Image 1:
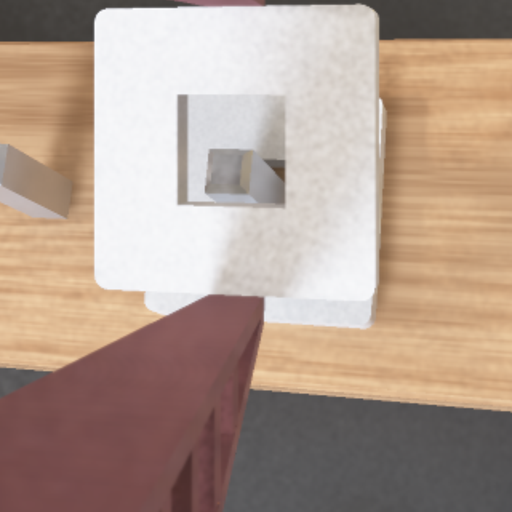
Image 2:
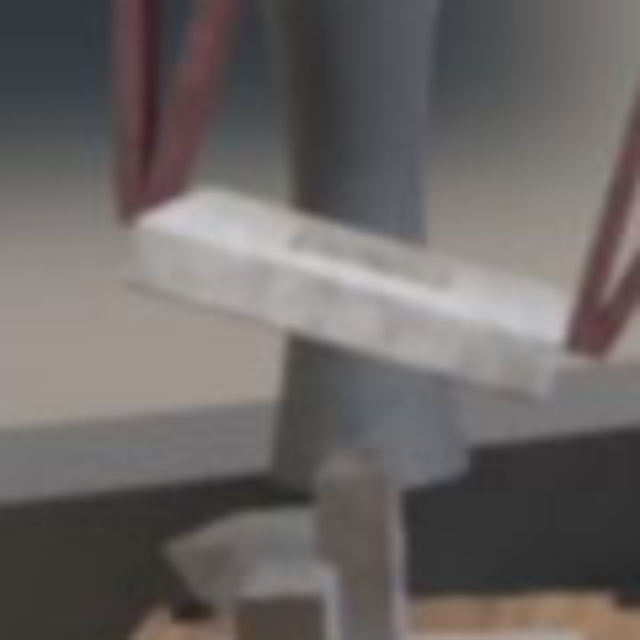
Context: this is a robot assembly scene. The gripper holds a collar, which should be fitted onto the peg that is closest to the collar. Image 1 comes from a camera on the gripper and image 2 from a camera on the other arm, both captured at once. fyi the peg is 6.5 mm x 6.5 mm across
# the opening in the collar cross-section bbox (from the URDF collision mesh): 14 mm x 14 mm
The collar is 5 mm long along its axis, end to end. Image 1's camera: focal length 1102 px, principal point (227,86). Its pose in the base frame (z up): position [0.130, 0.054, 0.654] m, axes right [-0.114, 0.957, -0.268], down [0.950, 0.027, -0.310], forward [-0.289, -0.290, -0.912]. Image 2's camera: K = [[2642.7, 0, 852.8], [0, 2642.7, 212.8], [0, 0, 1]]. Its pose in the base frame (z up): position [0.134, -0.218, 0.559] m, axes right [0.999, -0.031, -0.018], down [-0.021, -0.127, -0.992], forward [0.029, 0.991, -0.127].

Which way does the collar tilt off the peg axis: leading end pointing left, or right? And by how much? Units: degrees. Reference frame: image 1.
left, 1°

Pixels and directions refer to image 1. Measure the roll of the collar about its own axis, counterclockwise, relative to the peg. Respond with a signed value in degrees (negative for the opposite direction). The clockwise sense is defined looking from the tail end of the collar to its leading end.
+1

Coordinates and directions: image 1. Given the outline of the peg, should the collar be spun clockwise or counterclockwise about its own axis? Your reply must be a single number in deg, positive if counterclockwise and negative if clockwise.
-1

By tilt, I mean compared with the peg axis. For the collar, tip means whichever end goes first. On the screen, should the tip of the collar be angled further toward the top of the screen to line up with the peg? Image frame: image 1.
No

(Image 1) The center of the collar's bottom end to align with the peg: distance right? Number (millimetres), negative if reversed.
-5.0

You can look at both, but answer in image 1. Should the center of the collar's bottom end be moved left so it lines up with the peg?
yes

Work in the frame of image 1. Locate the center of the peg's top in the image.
(226,169)

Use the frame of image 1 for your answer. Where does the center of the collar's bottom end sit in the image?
(240,148)

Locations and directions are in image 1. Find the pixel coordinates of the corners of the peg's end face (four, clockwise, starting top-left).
(213,154), (242,155), (239,184), (210,183)

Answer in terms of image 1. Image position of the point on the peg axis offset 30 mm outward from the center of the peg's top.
(156,106)

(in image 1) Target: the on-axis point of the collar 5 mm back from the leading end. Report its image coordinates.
(230,150)

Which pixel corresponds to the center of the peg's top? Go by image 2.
(356,454)

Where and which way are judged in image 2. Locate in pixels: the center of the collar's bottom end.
(356,317)

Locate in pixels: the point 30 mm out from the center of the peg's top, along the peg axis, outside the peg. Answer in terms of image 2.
(341,111)

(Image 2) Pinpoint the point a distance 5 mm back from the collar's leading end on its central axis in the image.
(372,263)

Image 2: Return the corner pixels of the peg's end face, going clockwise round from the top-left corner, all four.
(334,450), (383,448), (377,459), (327,460)

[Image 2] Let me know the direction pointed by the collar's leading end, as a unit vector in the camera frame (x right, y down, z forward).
[-0.29, 0.96, 0.06]

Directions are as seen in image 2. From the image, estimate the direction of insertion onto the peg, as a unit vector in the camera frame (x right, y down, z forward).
[0.02, 0.99, 0.13]

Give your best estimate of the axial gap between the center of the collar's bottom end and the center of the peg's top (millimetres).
11.3 mm

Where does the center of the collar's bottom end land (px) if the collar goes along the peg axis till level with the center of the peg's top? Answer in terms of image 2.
(362,442)

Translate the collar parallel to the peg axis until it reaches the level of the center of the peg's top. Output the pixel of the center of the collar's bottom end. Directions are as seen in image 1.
(260,169)
